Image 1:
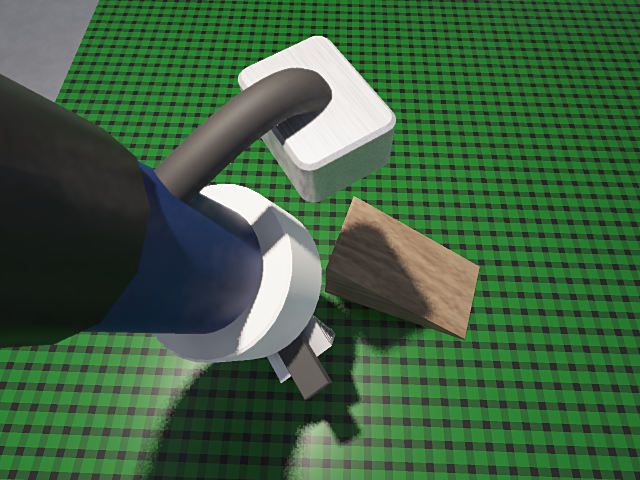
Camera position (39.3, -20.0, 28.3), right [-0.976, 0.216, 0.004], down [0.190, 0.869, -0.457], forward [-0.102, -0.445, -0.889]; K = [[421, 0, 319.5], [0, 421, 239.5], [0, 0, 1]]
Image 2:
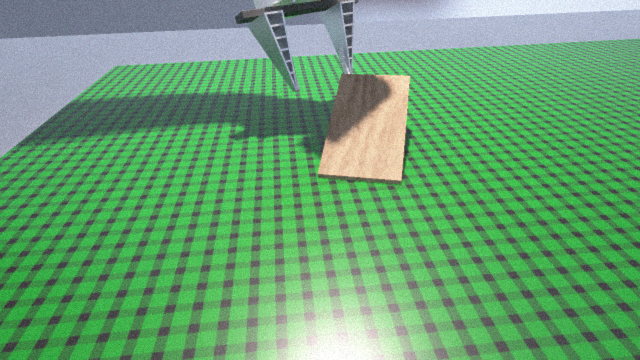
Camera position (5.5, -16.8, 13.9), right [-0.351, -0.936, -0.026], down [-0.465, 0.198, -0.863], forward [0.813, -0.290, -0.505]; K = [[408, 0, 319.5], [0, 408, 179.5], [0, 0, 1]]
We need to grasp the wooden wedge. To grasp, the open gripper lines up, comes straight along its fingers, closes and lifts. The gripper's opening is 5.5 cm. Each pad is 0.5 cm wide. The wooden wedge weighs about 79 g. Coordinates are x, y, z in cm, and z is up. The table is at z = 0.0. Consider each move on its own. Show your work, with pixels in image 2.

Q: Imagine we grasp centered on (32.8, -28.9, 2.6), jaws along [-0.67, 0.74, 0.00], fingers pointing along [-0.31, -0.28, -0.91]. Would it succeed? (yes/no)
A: Open fingertips: (331, 123) and (360, 99)
Their height above the table: 2.6 cm
Way in: a finger hits the wooden wedge at (351, 77).
Answer: no

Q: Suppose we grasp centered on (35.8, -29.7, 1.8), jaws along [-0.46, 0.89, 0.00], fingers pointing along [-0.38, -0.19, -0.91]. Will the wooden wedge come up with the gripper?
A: Open fingertips: (319, 116) and (361, 98)
Their height above the table: 1.8 cm
Way in: clear.
The fingers overlap it by 1.7 cm from their tips.
They meet a corner or a slope.
That's too steep for friction to hold.
Answer: No.
